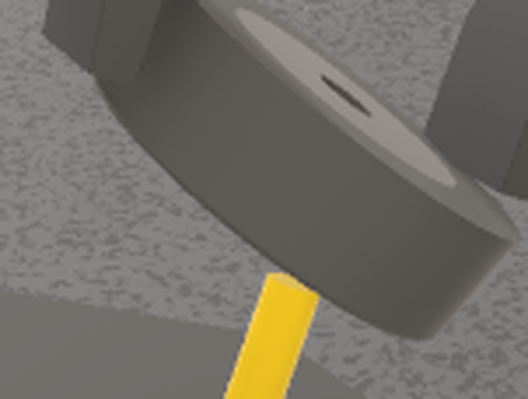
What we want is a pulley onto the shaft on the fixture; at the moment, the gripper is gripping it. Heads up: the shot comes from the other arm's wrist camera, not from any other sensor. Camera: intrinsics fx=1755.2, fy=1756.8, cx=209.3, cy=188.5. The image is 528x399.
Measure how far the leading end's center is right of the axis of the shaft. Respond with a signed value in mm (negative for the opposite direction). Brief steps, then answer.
Leading end at (263, 198), shaft at (294, 283)
Gap along the axis ≈ 12.7 mm
Pushed straight on, it lands at (227, 303)
Its miss has a component of 56.5 px left
Scale that way ≈ 8.38 px/mm
Offset = 56.5 / 8.38 = 6.7 mm
Answer: -6.7

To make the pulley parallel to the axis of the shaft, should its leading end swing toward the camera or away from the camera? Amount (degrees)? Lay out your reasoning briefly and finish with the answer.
If it were straight, the pulley would be seen about 81° from end-on
It's seen about 79° from end-on
Its rear end leans 81 - 79 = 2° toward the camera, so its leading end points away from the camera
Answer: Toward, 2°

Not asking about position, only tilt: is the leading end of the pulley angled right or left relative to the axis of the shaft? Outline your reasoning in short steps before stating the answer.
Leading end at (263, 198)
10 mm back along its center line: (319, 129)
If it were straight, that would be at (293, 114)
The difference has a component of 30.1 px right
At about 9.05 px/mm, that's 30.1 / 9.05 = 3.3 mm
Its rear end leans asin(3.3 / 10) = 19° that way, so its leading end points left
Answer: Left

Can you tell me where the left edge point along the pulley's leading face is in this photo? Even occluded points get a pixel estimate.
(91, 62)

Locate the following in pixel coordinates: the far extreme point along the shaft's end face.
(296, 277)

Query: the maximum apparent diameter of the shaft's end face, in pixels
57 px

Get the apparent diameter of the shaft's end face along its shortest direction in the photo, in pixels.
11 px

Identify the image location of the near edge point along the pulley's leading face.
(241, 241)
